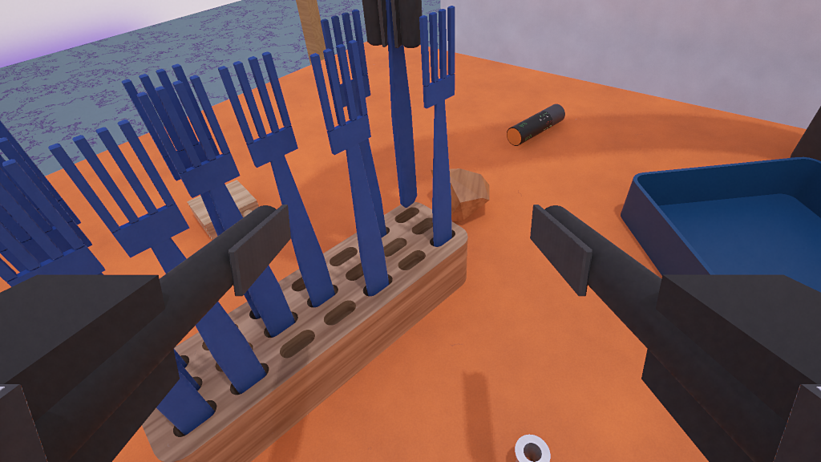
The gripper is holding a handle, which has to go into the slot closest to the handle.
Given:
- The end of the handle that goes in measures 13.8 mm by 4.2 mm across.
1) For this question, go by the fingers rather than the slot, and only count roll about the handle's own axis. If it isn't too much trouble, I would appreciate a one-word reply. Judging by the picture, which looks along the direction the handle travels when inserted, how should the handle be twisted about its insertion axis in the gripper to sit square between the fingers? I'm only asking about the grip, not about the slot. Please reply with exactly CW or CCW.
CCW
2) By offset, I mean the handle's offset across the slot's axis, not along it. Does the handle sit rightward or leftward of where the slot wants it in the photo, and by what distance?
Rightward, 2 mm
